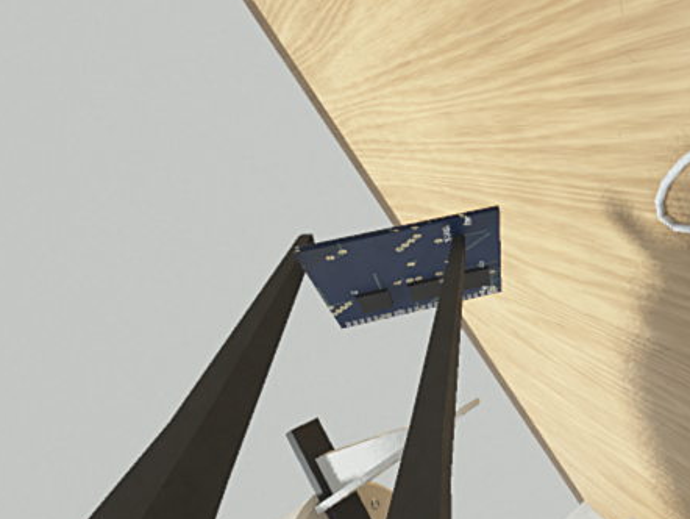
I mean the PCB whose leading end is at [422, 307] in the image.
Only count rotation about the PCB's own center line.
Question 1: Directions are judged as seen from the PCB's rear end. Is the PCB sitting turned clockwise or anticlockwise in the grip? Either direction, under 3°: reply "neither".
anticlockwise

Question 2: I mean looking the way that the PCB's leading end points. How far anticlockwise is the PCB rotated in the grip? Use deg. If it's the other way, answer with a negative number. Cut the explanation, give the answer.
15.1
